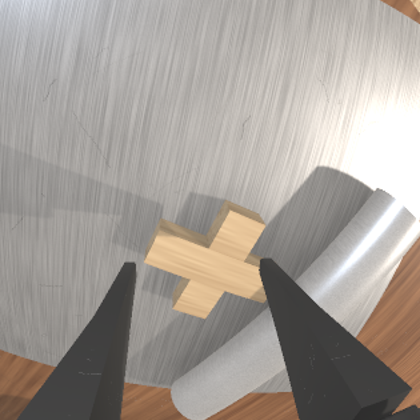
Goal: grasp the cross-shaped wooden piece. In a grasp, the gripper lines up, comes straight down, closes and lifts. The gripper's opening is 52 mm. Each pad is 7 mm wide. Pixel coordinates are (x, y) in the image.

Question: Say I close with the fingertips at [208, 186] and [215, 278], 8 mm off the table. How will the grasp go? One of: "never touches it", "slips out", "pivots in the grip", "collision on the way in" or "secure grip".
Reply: collision on the way in
